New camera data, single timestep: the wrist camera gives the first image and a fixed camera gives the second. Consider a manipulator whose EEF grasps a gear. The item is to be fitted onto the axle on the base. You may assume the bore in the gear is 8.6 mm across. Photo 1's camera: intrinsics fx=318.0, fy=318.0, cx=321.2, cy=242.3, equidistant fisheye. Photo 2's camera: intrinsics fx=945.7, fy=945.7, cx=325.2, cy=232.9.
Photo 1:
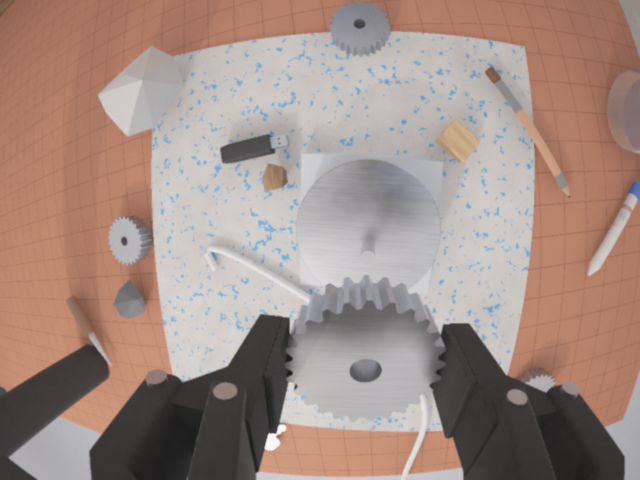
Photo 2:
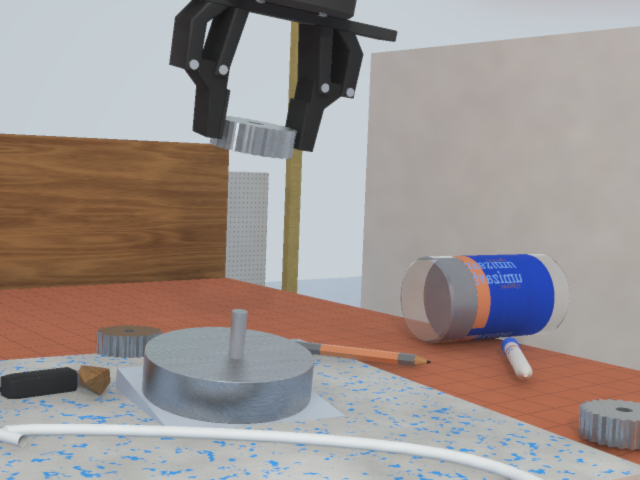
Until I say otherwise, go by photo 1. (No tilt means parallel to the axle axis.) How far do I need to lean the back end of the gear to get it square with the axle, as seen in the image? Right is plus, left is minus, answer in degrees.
-4.7°
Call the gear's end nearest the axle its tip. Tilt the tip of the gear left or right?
Right
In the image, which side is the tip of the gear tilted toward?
Left
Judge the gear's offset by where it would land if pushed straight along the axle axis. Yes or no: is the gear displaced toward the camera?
Yes
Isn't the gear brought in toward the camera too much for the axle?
Yes
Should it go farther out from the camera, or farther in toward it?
Farther out from the camera, 3 mm.
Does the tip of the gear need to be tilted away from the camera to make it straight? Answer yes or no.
yes
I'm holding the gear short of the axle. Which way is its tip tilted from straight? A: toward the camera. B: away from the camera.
A
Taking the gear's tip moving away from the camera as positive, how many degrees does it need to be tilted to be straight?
2.1°
